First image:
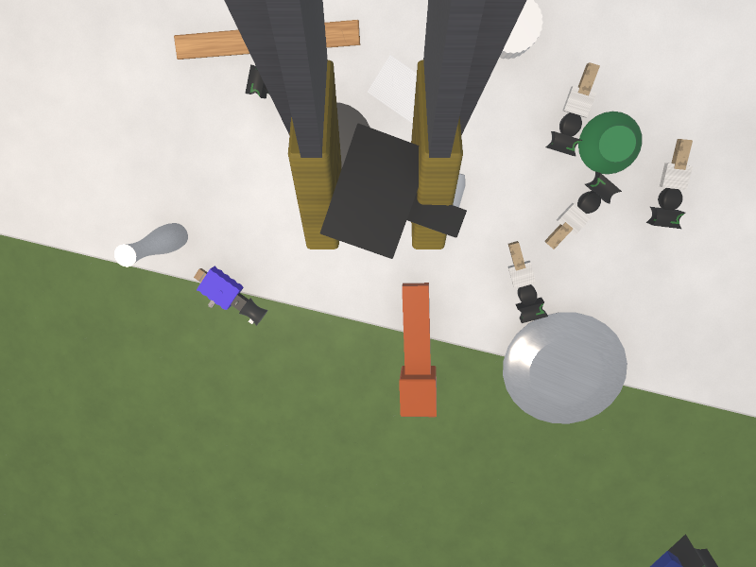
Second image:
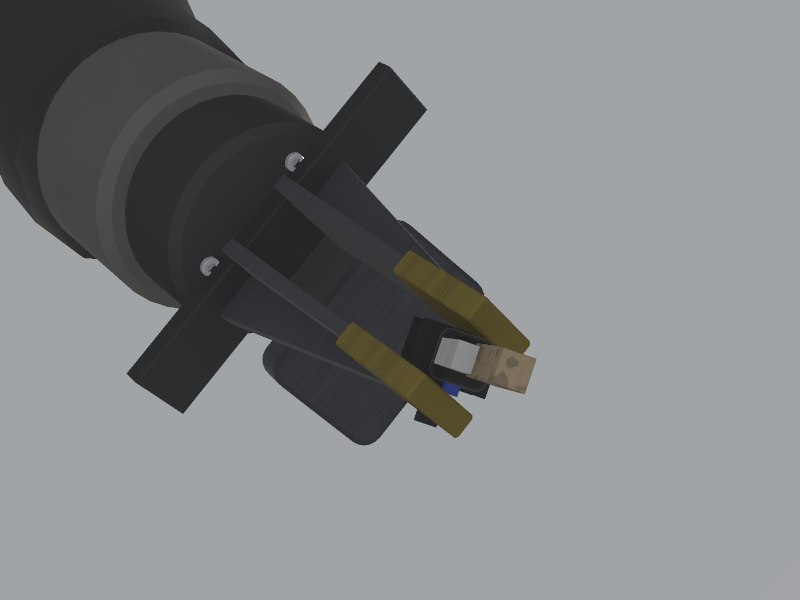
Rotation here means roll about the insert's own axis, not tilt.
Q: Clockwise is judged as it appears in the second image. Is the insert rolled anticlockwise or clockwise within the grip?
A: anticlockwise
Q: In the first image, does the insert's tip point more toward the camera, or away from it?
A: away
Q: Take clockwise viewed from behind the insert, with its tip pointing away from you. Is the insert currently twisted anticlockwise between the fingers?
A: no
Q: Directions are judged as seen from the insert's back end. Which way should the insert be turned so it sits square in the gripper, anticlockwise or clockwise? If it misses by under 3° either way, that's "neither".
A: anticlockwise
